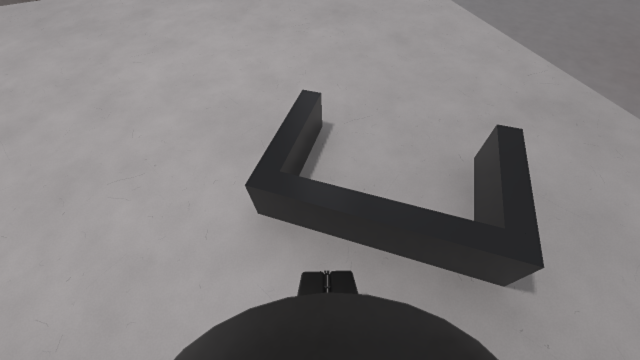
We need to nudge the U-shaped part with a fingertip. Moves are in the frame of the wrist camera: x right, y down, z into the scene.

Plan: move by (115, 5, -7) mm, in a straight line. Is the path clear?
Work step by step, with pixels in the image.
Path of the gripper's tip: (327, 283) to (582, 302)
Height above the table: 27 mm to 26 mm
Nothing is in the way.
Answer: Yes.

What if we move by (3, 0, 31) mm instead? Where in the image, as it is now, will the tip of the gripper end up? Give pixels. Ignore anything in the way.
(330, 263)

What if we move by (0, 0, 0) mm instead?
(327, 283)
